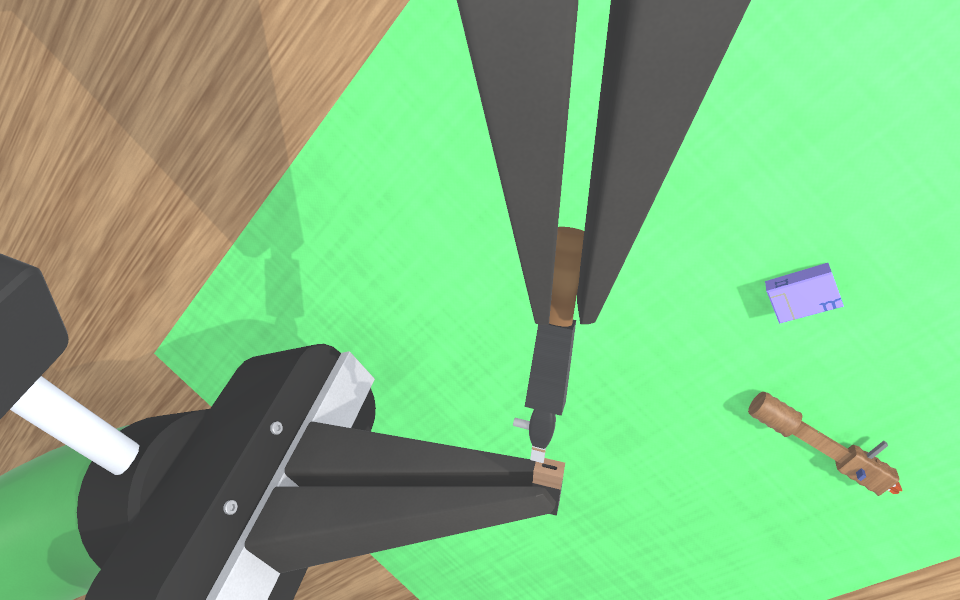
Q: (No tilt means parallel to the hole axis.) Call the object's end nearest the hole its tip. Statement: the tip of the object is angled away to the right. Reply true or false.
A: false

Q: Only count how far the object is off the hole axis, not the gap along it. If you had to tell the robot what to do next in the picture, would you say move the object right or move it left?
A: I'd say move it right.

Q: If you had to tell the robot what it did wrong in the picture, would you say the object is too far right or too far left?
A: I'd say it's too far left.

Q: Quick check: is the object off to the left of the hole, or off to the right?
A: It's off to the left.

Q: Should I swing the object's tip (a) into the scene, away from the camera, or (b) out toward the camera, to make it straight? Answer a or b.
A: a

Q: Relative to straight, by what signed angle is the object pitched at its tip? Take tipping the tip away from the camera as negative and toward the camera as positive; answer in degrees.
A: +19.2°

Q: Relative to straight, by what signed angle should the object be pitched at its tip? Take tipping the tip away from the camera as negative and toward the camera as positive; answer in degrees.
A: -19.2°

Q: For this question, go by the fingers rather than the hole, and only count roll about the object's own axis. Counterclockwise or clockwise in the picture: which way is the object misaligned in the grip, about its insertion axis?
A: clockwise

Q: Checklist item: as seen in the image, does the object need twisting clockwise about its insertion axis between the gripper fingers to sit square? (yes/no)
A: No
